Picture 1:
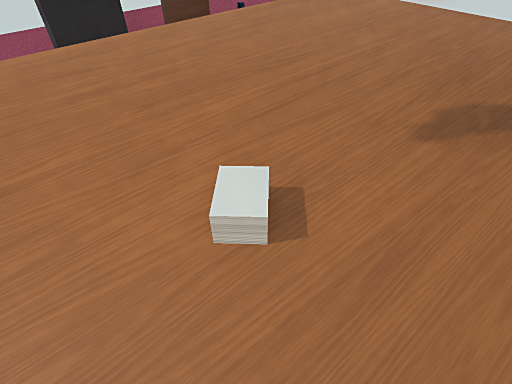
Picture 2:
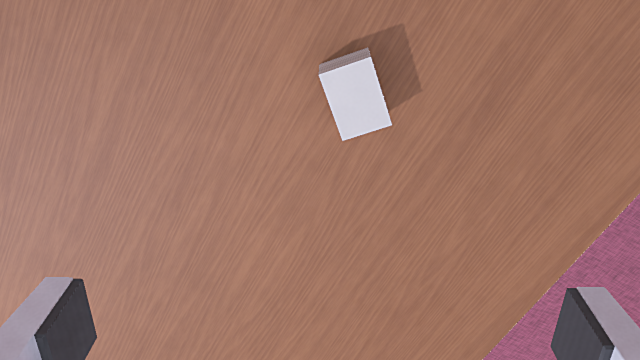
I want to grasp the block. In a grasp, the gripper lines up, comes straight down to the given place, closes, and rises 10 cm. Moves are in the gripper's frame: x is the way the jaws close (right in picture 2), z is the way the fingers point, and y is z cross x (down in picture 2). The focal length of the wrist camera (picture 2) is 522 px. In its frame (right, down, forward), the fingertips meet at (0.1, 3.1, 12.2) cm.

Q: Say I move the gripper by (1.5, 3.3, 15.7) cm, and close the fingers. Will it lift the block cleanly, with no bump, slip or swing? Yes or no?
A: No
